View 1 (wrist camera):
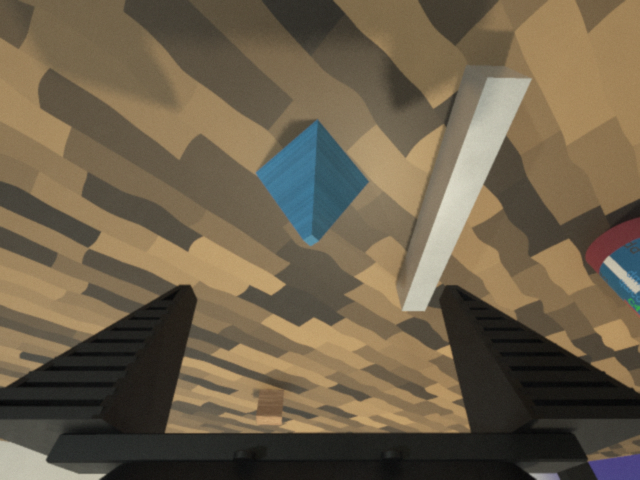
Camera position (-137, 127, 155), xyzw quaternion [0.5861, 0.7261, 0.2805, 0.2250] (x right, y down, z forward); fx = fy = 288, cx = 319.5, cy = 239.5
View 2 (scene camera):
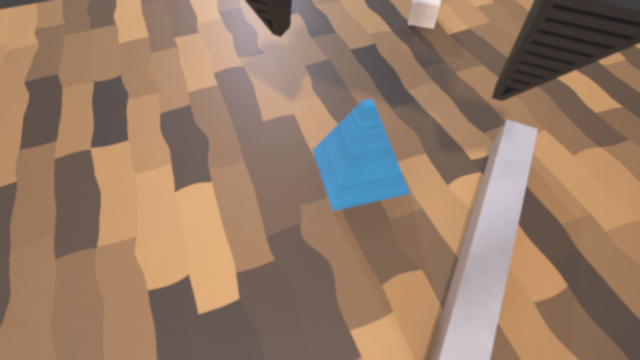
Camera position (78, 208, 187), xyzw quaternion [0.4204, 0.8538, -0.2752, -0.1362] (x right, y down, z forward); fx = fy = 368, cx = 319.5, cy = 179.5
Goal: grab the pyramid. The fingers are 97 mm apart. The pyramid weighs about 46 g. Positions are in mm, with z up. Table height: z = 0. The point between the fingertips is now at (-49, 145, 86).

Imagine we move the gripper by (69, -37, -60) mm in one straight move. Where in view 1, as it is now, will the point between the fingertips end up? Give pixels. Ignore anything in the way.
(244, 275)

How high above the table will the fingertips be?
25 mm

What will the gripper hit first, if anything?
Nothing

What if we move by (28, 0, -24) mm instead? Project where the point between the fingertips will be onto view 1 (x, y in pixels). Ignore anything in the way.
(307, 287)

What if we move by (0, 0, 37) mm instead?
(318, 393)
